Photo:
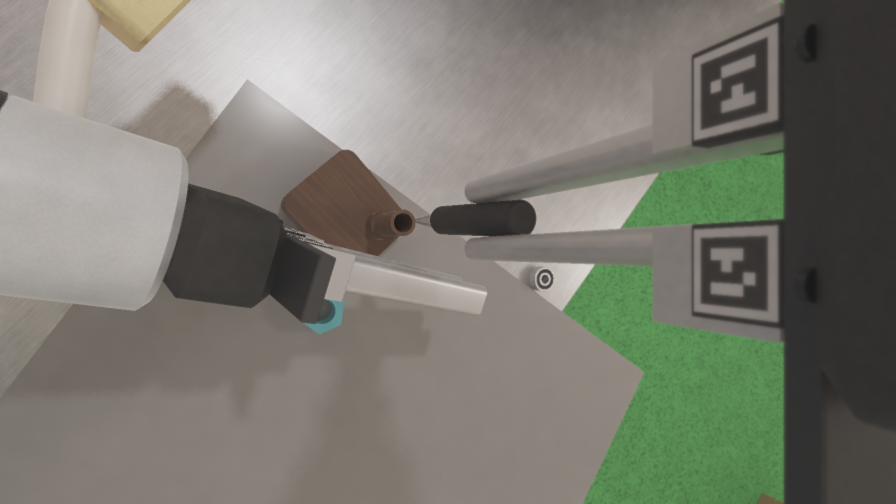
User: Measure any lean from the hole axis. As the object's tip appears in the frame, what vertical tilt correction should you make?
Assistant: Tip tilted down
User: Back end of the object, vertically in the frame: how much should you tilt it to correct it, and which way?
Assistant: 2°, up
